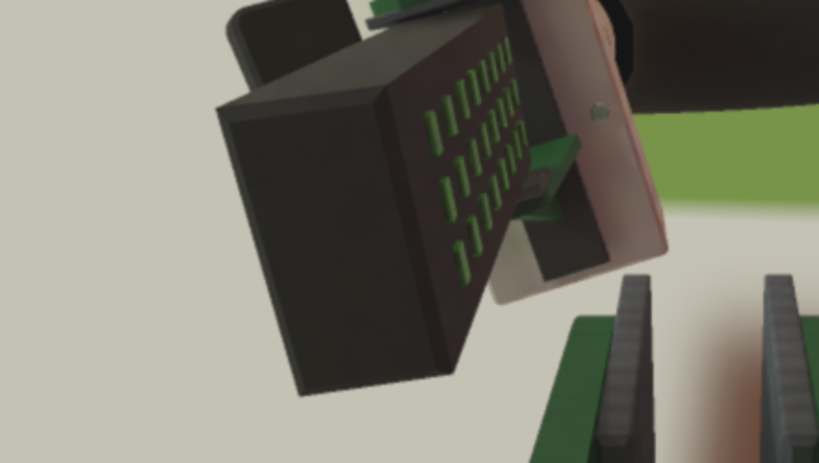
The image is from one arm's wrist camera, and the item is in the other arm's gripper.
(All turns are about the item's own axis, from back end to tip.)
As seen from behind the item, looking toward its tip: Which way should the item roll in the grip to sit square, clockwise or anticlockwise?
Clockwise
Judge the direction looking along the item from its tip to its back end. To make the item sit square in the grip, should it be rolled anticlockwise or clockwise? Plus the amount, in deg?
Anticlockwise, 9°
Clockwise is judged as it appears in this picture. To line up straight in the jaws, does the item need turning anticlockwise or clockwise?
Anticlockwise
